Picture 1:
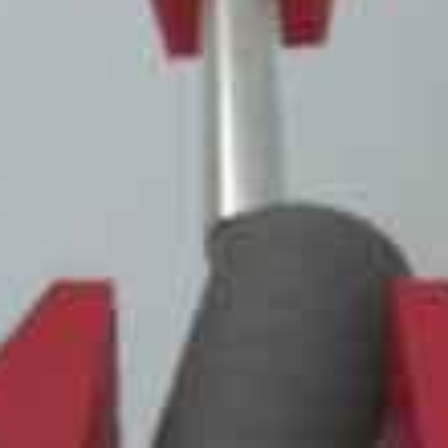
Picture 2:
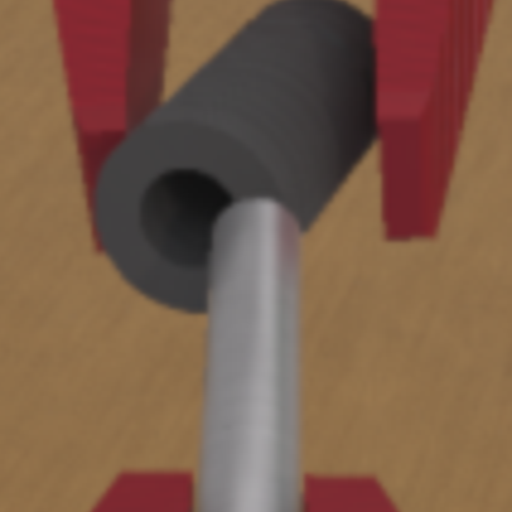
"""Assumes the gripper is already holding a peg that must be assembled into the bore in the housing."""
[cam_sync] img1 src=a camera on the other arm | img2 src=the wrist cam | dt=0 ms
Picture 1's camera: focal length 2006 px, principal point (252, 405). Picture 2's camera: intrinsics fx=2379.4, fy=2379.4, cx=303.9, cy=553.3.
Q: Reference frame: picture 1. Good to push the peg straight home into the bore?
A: No. Tilt the peg's back end 12° right and 12° toward the camera, pivoting on its leading end. Move the peg 7 mm right and 2 mm toward the camera. Then guide it straight in.
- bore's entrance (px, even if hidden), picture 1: (315, 276)
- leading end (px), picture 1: (245, 246)
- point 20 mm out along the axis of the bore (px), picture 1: (359, 125)
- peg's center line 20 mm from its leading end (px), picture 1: (241, 121)
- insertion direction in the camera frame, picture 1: [-0.23, 0.75, -0.62]
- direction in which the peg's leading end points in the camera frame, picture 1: [0.02, 0.67, -0.74]
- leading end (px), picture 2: (256, 239)
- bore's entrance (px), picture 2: (189, 219)
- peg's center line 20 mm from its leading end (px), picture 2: (253, 358)
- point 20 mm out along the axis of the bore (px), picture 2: (116, 300)
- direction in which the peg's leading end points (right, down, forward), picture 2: [0.00, -0.59, 0.81]
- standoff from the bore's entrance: 3 mm
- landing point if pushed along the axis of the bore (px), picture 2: (265, 228)
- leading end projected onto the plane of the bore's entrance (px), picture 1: (238, 267)
